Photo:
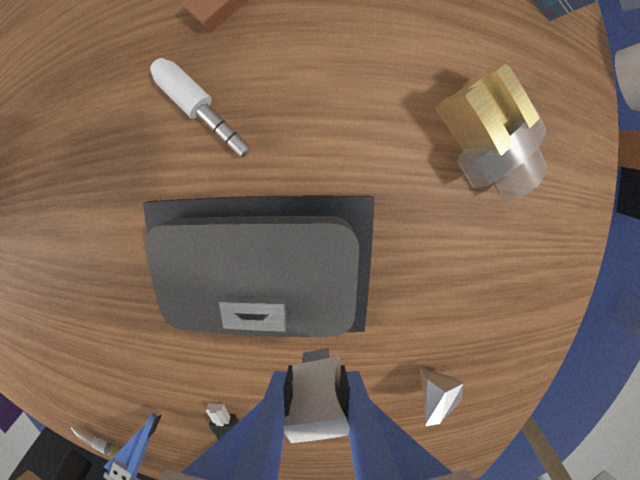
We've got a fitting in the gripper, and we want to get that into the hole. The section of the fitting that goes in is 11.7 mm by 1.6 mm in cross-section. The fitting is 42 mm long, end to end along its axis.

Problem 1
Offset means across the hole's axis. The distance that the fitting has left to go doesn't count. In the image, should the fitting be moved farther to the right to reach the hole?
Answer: No

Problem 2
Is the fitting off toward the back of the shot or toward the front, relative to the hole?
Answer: Toward the back

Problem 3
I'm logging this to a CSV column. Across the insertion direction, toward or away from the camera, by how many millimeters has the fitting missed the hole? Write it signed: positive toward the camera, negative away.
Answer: -12

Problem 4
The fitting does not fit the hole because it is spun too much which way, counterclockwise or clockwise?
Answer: counterclockwise

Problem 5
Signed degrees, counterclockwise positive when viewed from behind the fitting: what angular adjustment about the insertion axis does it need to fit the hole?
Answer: -15

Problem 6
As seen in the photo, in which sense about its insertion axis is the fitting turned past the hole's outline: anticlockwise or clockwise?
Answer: anticlockwise
